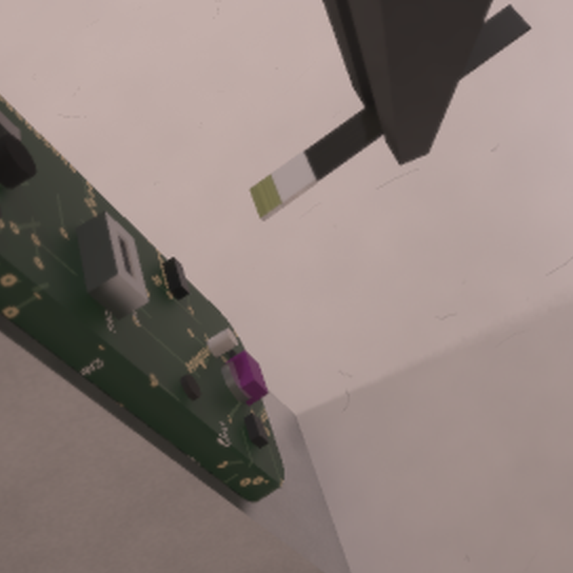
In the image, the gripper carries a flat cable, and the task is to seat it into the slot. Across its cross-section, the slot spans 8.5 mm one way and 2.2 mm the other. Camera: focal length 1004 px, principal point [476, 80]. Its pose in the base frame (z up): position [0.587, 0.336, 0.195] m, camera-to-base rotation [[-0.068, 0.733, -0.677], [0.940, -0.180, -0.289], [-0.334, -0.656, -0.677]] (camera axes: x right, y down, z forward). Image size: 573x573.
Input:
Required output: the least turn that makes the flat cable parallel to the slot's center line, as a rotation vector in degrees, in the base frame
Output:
[-5, -3, 0]
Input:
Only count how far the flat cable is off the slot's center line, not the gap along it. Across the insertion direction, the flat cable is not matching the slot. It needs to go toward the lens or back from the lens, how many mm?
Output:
Back from the lens, 2 mm.
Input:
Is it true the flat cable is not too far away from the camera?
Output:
Yes
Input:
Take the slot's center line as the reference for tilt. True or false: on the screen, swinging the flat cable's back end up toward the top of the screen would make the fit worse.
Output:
True
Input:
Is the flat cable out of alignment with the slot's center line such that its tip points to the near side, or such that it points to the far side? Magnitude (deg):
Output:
3.7° to the far side
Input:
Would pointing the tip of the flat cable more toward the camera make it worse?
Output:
No
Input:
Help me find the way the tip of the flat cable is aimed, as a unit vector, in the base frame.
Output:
[0.50, -0.86, -0.10]
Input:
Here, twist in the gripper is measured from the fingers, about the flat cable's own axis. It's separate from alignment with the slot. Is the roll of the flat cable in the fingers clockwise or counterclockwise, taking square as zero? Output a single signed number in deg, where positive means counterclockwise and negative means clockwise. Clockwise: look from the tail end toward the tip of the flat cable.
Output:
-15.8
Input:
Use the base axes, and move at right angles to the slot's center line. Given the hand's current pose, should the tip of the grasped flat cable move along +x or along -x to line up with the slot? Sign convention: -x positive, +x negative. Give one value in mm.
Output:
4
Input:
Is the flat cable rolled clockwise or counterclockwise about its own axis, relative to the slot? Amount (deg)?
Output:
2.5° clockwise
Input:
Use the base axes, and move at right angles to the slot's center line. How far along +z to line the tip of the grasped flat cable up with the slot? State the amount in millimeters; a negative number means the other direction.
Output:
1
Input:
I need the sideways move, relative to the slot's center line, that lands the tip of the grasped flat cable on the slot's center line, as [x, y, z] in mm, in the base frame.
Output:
[-3.5, -2.0, 1.4]
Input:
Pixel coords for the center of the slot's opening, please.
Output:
[126, 255]
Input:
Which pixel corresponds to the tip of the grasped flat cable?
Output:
[256, 205]
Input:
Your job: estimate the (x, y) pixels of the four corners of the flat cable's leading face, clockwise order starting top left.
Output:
[249, 189], [252, 192], [263, 222], [259, 218]
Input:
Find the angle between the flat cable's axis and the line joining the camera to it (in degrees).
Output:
77.1
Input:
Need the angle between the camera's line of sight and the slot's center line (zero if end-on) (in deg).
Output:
73.7
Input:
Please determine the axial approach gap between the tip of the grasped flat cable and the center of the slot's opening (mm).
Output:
20
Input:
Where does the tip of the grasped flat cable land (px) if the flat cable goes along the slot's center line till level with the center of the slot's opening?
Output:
[136, 278]
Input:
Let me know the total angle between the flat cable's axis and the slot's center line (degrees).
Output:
5.5
